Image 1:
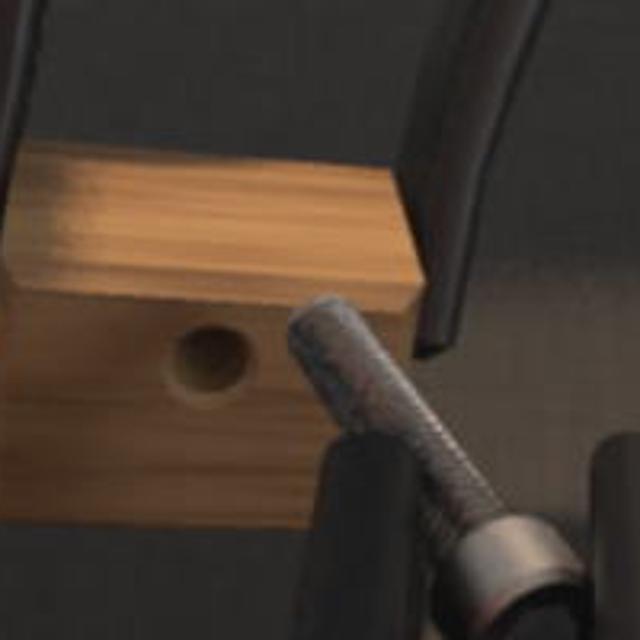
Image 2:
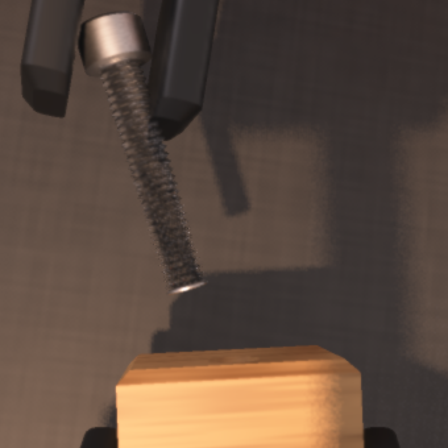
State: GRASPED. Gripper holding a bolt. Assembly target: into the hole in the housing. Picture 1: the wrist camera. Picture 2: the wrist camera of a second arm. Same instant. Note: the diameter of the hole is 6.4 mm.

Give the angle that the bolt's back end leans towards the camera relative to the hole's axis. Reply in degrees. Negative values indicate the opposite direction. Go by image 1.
-2.1
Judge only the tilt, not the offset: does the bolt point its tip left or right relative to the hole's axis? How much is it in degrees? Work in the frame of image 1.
Left, 14.3 degrees
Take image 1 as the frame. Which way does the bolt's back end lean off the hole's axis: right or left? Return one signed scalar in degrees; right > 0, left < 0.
14.3
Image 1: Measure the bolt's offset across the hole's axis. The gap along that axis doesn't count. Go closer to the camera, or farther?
Farther.
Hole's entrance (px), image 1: [210, 366]
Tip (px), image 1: [321, 328]
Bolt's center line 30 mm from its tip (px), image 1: [486, 565]
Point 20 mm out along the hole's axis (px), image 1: [220, 513]
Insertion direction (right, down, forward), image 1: [-0.21, -0.34, 0.92]
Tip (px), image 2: [187, 289]
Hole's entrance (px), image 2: [233, 359]
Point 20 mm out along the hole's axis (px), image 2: [228, 229]
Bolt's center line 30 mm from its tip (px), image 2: [122, 76]
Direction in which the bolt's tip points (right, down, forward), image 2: [0.29, 0.96, 0.06]
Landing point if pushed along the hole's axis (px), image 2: [191, 370]
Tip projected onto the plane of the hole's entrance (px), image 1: [308, 257]
